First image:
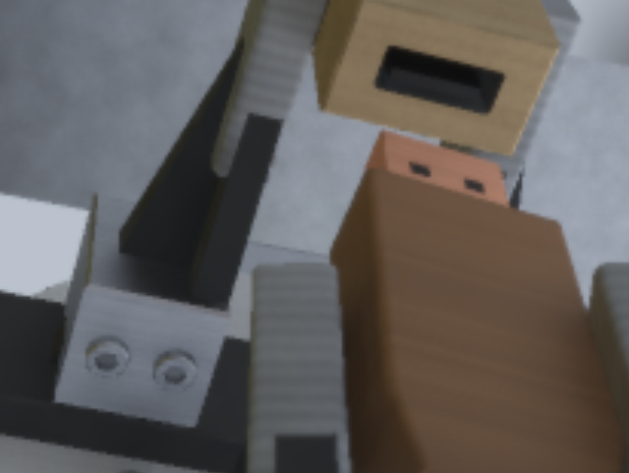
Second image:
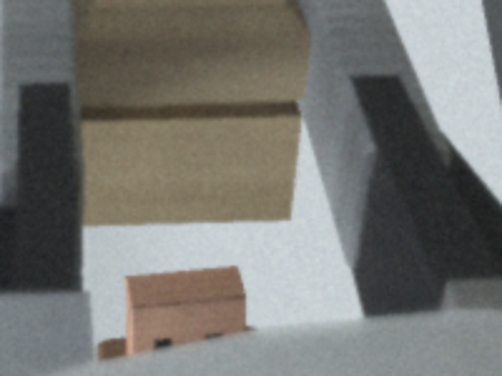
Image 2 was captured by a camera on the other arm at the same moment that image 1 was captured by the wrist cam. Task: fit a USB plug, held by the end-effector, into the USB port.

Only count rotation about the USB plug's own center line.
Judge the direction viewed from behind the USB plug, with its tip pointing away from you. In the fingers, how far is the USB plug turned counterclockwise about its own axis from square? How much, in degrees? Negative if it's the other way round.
-19

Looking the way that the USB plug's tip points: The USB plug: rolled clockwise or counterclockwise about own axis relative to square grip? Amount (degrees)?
clockwise, 19°

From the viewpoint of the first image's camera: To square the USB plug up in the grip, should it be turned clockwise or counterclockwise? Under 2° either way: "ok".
counterclockwise

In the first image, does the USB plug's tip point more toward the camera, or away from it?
away

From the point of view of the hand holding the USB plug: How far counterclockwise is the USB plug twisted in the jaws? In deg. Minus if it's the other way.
-19
